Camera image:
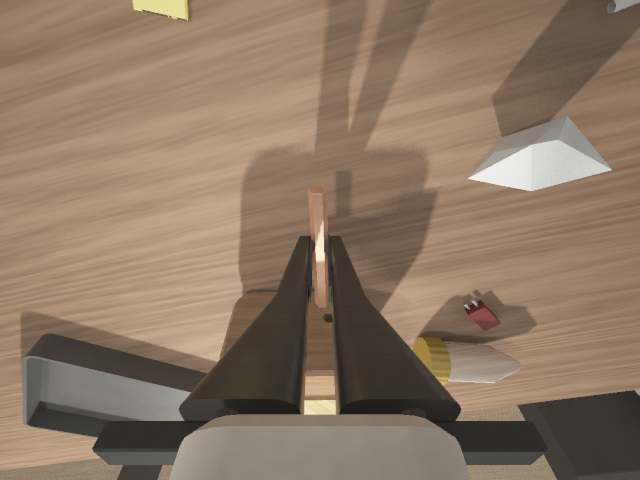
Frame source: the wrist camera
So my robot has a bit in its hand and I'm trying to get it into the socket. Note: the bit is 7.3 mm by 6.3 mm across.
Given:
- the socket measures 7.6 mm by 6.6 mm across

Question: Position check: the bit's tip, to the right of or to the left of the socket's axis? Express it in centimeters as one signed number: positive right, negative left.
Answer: -0.39

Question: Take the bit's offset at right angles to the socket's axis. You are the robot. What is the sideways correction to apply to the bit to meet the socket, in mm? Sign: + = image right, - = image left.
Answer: +3.9 mm

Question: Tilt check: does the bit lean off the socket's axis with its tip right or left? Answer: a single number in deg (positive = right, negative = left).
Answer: 2

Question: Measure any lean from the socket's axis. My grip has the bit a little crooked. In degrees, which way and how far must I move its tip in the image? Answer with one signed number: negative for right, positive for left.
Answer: 2°

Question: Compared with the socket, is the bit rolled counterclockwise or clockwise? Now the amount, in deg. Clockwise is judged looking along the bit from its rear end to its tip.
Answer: clockwise, 1 deg
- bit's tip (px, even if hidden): (322, 303)
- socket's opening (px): (329, 317)
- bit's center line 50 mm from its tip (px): (318, 220)
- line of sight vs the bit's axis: 41 deg
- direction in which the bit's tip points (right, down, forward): [0.03, 0.80, 0.60]
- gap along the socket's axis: 1.15 cm
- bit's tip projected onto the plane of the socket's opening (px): (322, 317)
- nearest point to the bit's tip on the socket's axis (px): (329, 302)
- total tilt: 2 deg
